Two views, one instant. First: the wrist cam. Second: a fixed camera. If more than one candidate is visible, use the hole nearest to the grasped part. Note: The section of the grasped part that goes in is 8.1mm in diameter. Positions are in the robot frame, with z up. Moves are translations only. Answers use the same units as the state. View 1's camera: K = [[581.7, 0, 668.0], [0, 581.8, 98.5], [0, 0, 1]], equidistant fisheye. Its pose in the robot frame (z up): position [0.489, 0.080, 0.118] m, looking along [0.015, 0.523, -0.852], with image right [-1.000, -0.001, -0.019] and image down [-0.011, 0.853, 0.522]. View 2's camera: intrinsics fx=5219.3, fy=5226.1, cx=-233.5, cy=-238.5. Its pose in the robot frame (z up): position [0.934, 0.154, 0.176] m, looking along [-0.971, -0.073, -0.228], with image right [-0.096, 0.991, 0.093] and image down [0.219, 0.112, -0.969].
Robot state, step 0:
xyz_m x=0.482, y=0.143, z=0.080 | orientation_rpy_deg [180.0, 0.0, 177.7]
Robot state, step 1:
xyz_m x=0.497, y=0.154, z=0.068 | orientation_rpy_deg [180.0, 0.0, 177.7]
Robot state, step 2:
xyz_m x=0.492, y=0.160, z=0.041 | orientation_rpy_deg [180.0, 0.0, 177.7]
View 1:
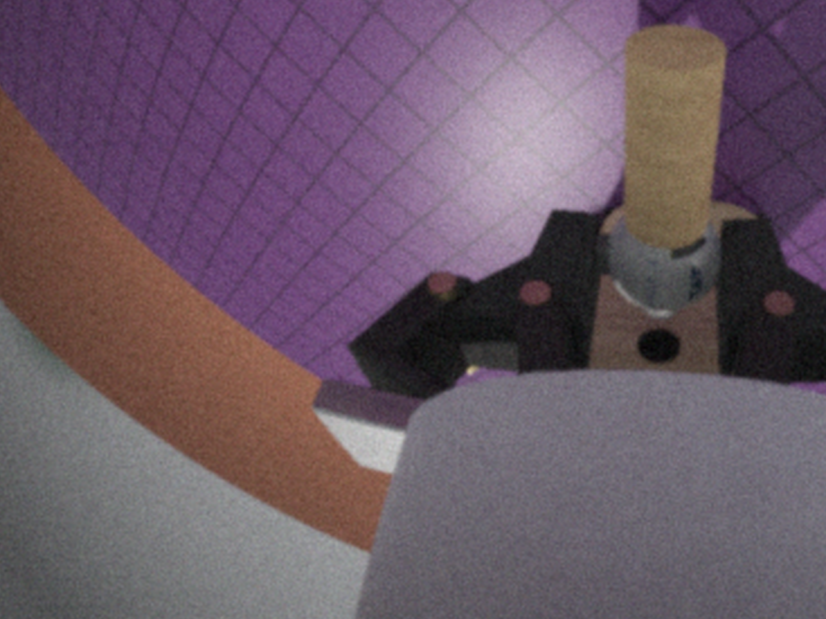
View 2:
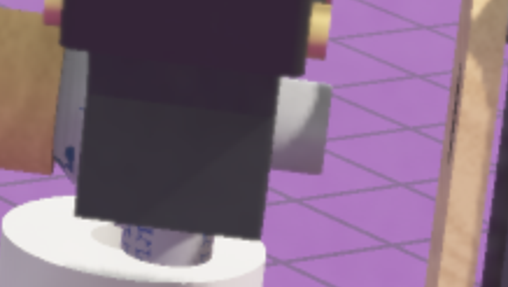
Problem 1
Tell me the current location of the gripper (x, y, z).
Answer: x=0.492, y=0.160, z=0.041
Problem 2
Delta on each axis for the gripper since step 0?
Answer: x=0.010, y=0.017, z=-0.039
